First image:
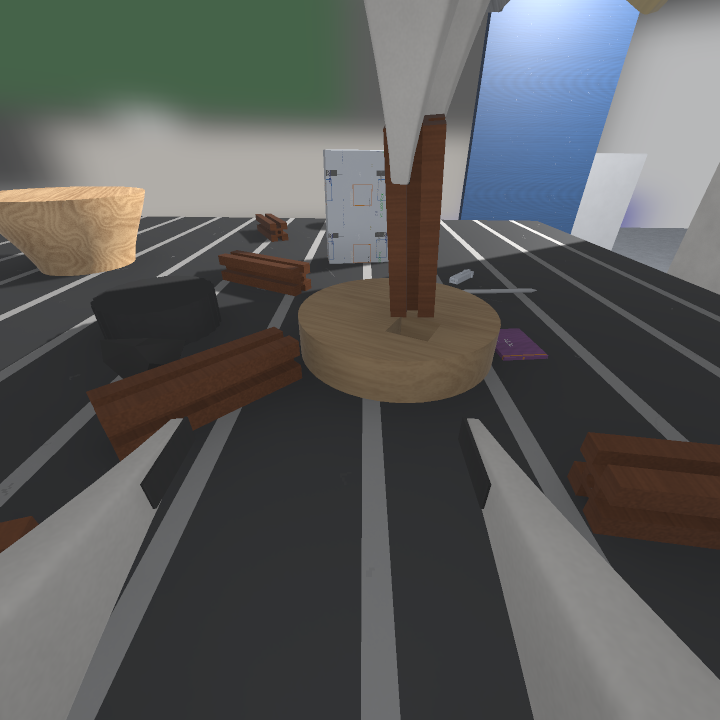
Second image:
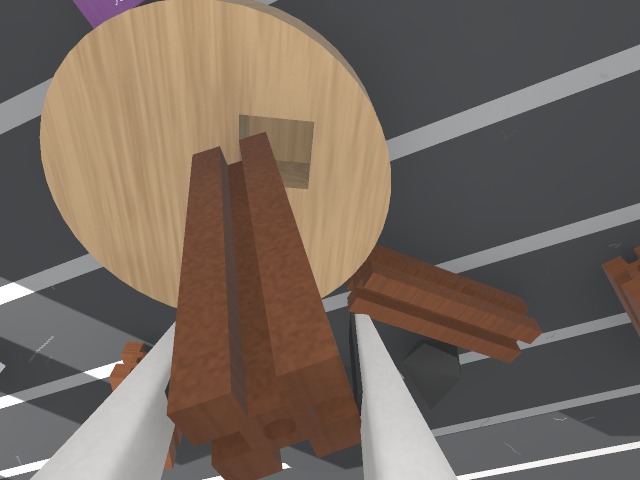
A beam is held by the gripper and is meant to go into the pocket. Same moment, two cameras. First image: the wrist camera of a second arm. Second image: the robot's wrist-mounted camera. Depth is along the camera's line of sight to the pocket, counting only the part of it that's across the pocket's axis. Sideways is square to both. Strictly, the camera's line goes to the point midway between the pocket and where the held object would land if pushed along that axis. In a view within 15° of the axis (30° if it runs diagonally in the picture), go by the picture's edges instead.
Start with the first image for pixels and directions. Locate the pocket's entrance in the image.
[413, 327]
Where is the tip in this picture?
[412, 305]
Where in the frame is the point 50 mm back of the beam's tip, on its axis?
[414, 197]
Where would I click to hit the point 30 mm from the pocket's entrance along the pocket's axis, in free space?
[419, 264]
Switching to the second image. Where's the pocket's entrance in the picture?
[275, 153]
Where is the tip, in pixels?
[242, 176]
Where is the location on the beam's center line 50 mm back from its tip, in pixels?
[260, 297]
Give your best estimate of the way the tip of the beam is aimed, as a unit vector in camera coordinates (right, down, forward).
[-0.22, -0.55, 0.80]
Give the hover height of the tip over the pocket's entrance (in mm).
7.5 mm
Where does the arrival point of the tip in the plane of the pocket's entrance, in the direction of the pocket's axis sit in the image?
[246, 165]
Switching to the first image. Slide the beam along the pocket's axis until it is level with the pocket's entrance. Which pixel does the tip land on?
[411, 319]
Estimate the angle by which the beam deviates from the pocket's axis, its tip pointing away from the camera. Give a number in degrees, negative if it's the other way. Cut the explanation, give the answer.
12
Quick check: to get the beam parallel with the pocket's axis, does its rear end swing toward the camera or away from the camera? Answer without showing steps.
Away
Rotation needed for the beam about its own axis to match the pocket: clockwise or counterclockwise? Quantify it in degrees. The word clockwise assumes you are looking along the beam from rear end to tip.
Clockwise, 19°
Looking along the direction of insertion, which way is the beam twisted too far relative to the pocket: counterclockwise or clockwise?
counterclockwise
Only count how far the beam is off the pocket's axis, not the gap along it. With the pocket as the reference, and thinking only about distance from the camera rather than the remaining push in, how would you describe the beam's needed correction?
Closer to the camera
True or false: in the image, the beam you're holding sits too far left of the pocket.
True
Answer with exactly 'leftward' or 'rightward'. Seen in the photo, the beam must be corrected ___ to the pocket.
rightward
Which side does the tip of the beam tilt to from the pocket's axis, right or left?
Right
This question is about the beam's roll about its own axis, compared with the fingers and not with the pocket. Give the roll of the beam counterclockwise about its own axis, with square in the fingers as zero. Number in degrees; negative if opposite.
14
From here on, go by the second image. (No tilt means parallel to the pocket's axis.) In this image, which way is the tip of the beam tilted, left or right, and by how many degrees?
Left, 12 degrees
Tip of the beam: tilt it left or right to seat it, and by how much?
Right by 12°
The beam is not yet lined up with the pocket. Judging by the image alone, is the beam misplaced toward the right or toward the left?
Toward the left
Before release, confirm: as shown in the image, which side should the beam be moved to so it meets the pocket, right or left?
Right
